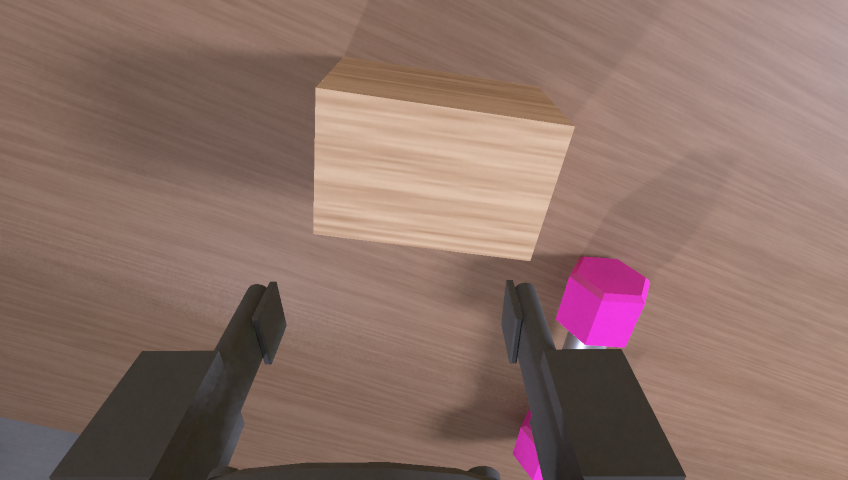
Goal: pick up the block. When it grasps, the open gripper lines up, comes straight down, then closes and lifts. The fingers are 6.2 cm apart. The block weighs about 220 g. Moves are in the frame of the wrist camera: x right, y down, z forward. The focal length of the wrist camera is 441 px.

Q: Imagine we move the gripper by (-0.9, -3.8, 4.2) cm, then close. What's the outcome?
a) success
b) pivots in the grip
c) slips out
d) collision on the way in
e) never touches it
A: e

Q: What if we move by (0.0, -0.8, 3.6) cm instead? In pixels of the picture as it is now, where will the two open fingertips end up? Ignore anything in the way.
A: (314, 265) and (485, 264)

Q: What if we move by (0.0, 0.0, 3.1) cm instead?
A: (311, 290) and (487, 289)
